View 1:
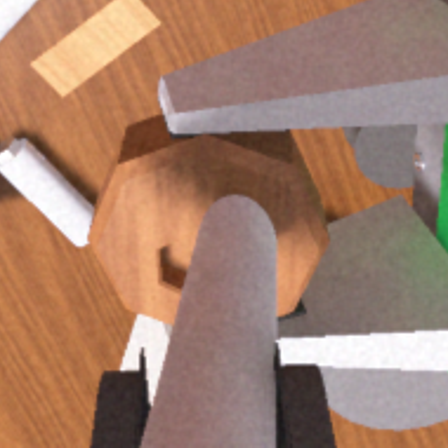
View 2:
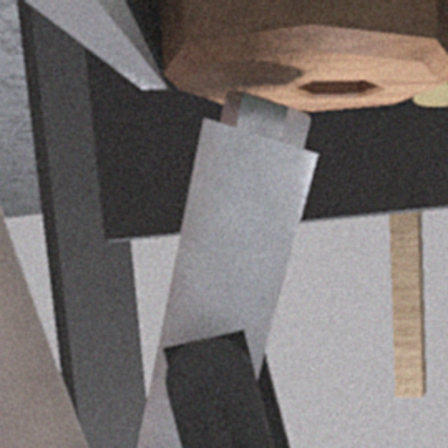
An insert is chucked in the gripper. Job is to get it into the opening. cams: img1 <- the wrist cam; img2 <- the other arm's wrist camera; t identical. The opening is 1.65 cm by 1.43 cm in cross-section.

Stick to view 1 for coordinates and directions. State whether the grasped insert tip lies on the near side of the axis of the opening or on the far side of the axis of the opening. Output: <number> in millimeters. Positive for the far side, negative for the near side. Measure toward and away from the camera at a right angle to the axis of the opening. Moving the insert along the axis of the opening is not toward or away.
-12.1
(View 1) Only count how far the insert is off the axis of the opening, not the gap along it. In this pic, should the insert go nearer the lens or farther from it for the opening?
Farther
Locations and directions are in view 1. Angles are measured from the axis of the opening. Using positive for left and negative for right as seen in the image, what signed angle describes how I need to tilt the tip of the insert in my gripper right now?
5°
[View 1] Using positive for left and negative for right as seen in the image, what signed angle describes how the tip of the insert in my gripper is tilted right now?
-5°
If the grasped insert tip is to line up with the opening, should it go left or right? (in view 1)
left
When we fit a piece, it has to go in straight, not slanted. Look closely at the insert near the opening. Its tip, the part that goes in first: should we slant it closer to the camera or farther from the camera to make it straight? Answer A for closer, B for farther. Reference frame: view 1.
A
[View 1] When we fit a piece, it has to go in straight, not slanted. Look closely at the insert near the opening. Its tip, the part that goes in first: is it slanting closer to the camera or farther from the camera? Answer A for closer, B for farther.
B
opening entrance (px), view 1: (194, 267)
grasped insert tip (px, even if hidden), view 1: (238, 234)
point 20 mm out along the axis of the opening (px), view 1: (188, 357)
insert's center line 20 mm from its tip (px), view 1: (231, 290)
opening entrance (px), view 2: (337, 90)
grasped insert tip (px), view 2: (269, 102)
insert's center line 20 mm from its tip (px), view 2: (241, 220)
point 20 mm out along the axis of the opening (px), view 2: (338, 205)
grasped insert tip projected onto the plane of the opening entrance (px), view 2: (268, 79)
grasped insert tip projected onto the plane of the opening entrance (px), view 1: (238, 221)
